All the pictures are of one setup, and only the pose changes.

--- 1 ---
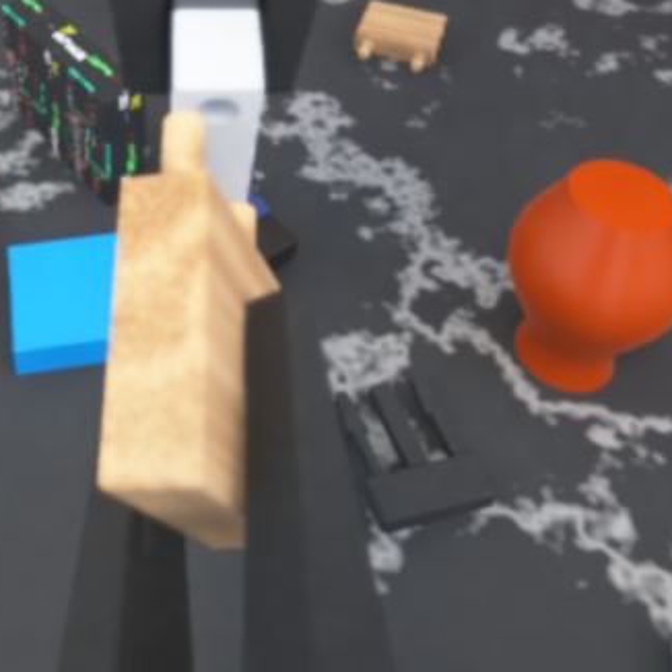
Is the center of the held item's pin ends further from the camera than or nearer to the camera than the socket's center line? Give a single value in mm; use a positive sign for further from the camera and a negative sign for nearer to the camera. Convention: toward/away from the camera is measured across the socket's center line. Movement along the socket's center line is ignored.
0
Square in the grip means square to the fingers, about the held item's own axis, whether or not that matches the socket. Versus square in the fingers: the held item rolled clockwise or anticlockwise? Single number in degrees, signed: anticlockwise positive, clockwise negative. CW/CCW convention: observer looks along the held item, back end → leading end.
-22
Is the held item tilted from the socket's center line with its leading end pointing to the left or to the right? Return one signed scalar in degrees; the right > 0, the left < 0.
3

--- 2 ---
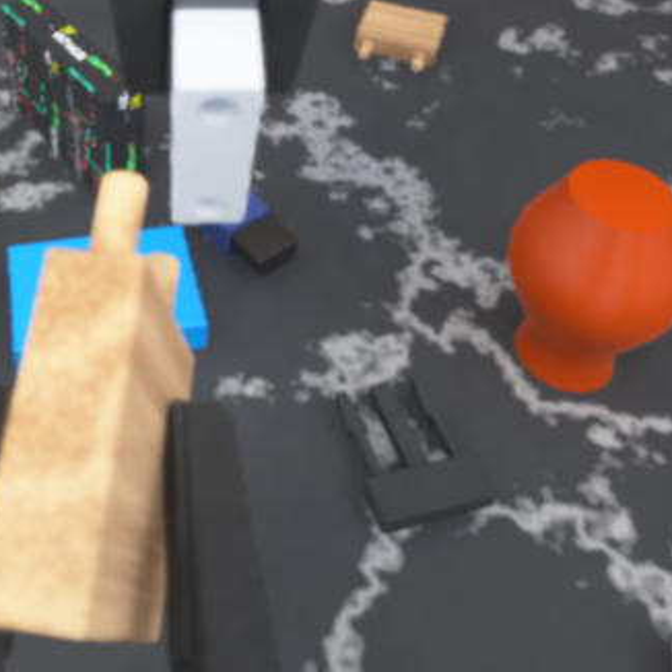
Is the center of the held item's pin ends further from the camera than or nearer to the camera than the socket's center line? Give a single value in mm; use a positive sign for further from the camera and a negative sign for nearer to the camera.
-6
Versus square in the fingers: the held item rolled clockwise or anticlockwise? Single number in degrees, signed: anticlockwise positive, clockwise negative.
26
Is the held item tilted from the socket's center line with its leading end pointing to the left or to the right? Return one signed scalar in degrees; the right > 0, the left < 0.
9

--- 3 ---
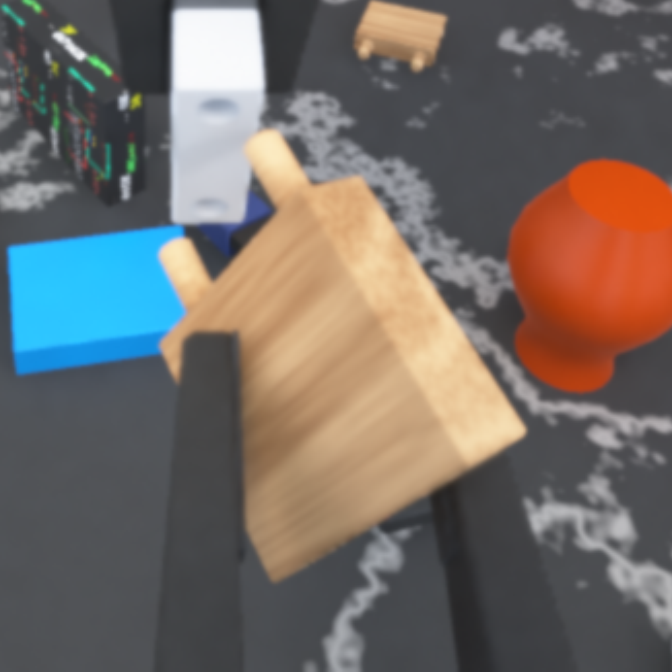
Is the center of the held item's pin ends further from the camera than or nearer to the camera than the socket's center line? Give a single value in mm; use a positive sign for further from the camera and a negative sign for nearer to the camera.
3
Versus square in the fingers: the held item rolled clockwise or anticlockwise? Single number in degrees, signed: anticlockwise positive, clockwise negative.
-28
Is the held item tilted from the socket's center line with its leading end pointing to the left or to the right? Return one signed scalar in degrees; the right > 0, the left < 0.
-25

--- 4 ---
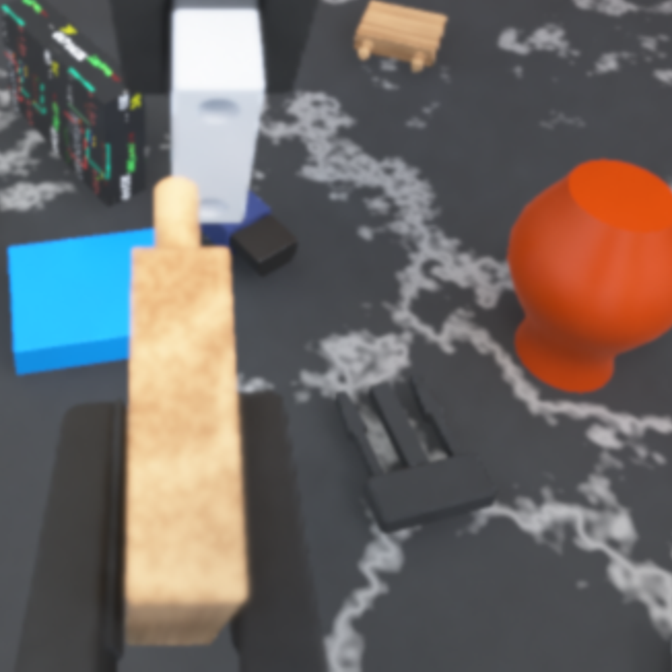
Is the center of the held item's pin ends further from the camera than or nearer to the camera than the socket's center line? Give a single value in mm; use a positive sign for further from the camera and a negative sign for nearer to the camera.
0
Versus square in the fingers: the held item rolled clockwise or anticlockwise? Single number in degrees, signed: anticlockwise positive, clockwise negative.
-11
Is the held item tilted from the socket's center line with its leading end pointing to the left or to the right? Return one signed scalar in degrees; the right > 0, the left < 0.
0

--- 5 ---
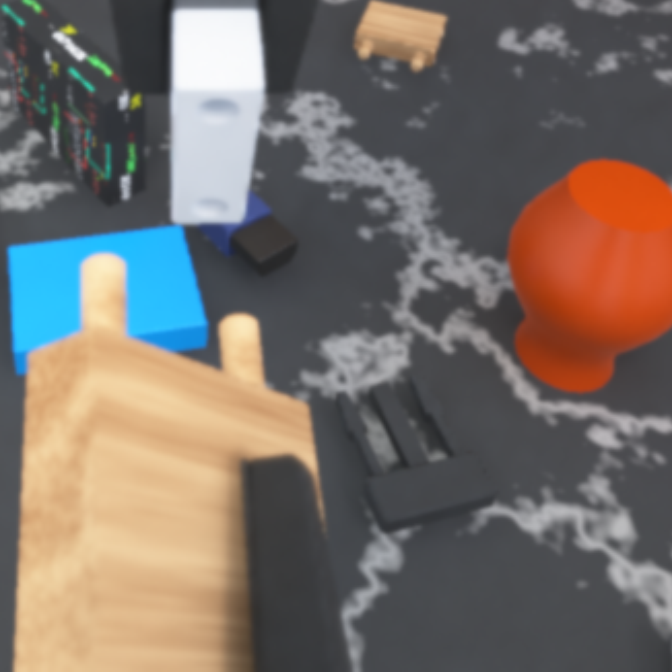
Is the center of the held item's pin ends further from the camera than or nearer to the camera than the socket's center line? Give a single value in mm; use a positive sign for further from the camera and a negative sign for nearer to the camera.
1
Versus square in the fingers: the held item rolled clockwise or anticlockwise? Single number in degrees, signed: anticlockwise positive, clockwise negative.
22
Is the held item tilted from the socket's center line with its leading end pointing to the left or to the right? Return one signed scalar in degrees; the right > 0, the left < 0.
-2

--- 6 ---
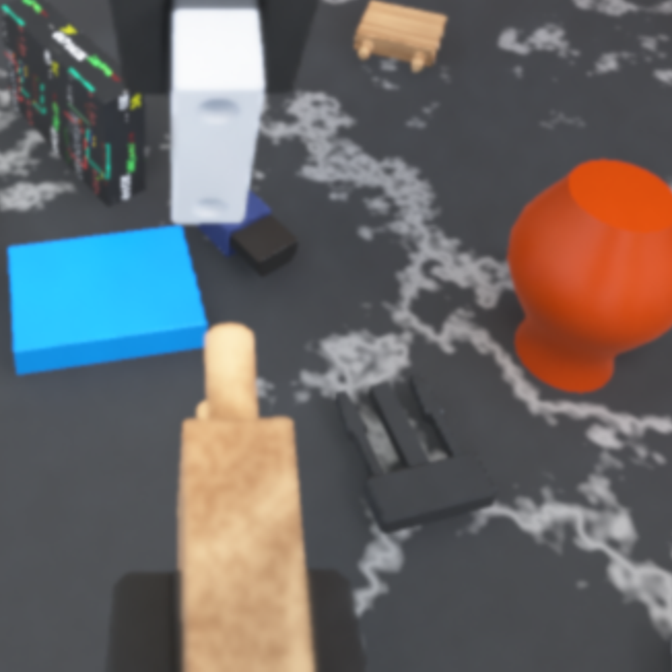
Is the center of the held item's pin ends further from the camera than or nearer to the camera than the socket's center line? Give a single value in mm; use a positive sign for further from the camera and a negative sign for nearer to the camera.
0
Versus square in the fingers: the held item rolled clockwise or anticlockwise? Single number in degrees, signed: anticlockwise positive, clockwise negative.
0
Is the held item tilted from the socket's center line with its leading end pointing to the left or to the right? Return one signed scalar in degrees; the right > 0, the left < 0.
0

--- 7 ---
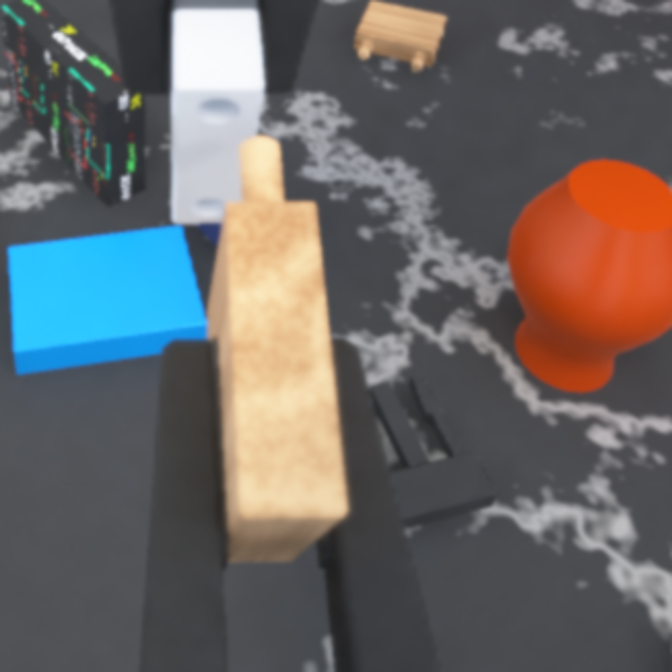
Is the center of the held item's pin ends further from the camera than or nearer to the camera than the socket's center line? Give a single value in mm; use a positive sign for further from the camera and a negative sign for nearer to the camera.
4
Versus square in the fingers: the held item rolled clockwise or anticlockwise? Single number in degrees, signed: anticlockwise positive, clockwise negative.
0
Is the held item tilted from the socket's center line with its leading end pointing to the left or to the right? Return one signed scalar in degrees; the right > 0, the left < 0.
0

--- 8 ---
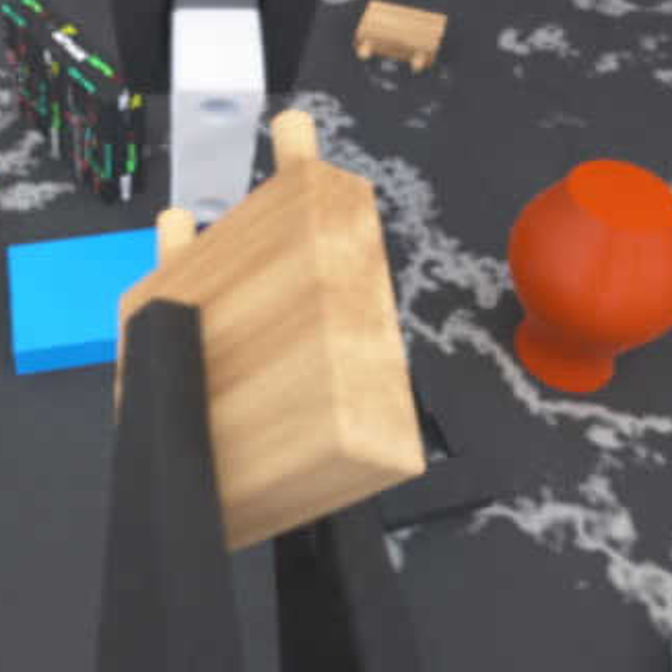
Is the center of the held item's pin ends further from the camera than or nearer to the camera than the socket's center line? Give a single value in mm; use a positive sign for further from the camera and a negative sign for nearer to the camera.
-1
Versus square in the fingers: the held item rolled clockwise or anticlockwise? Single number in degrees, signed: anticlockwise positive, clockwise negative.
0
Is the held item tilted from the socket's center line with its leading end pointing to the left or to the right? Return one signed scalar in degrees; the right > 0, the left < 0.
0
